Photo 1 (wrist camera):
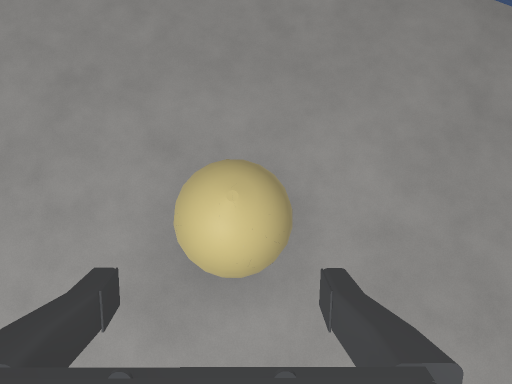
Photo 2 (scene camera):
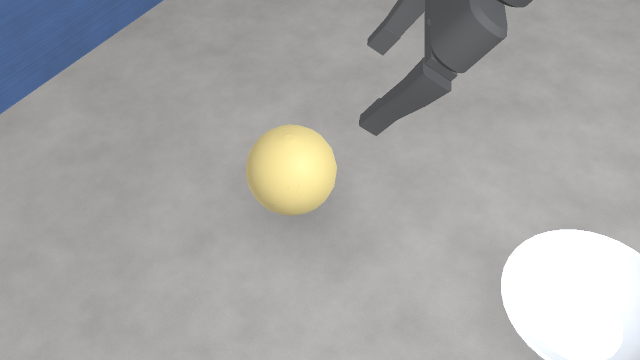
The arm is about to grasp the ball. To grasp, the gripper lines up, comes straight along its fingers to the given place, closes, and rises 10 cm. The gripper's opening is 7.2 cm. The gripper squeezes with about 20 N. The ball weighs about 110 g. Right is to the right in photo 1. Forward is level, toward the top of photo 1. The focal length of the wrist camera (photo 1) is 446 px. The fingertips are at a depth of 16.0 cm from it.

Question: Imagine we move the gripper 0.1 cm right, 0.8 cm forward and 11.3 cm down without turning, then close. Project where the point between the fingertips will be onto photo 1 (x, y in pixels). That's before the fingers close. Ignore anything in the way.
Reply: (230, 308)

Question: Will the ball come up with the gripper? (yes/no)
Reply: no

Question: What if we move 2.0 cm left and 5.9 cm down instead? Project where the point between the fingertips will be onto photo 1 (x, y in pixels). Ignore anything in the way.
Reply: (183, 308)

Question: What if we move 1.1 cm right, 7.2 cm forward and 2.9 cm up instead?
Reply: (253, 71)

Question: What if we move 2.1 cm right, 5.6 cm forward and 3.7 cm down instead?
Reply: (269, 183)
